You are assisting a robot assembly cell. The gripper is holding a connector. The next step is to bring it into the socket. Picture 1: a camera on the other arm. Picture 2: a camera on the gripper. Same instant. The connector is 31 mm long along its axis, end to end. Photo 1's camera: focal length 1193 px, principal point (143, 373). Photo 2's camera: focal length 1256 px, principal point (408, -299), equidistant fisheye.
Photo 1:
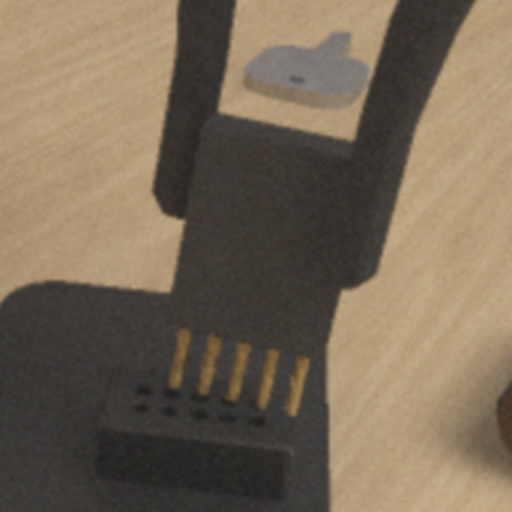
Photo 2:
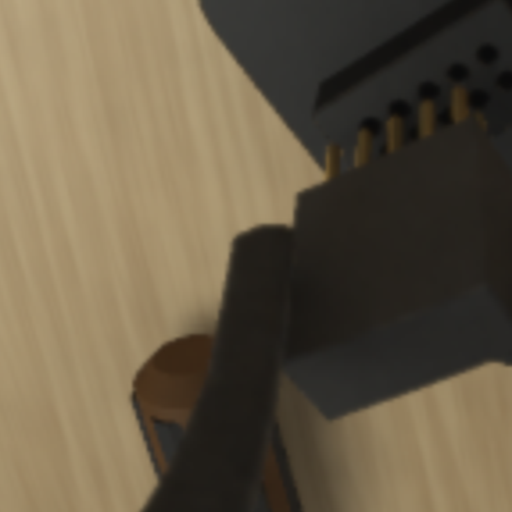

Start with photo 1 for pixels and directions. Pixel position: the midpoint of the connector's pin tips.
(233, 392)
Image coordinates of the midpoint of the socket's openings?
(199, 405)
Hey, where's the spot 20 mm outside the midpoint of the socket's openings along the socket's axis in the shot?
(215, 260)
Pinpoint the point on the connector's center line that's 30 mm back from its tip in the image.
(288, 147)
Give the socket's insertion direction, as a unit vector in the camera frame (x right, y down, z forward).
[-0.06, 0.82, 0.57]
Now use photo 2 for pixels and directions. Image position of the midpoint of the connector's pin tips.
(405, 134)
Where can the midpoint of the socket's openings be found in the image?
(438, 105)
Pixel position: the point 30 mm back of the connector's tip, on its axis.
(404, 347)
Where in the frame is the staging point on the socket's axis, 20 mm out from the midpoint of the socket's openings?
(438, 195)
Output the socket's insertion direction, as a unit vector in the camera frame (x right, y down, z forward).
[0.03, -0.08, 1.00]
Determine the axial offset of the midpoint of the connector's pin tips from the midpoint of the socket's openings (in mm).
2.5 mm
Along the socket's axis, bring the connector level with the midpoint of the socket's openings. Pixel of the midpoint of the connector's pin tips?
(405, 124)
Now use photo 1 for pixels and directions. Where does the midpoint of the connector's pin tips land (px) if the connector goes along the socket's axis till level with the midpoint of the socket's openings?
(231, 409)
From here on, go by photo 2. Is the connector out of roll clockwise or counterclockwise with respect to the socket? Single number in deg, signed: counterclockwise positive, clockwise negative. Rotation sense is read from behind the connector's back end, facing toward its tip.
-5.6
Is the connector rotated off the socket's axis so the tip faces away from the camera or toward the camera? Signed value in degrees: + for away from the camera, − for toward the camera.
-10.8
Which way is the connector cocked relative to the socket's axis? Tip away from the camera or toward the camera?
Toward
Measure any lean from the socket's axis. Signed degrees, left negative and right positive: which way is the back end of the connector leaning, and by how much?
+1.8°
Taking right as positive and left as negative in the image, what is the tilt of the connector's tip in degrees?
-1.8°
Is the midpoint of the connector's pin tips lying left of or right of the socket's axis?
Left
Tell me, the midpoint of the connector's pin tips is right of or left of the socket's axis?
Left
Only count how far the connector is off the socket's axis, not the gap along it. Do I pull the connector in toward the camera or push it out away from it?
Pull it in toward the camera, 2.2 mm.
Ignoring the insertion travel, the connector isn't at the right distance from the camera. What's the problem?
It's too far from the camera.
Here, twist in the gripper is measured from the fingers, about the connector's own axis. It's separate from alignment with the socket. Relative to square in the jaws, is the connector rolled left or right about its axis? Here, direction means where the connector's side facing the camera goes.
Left
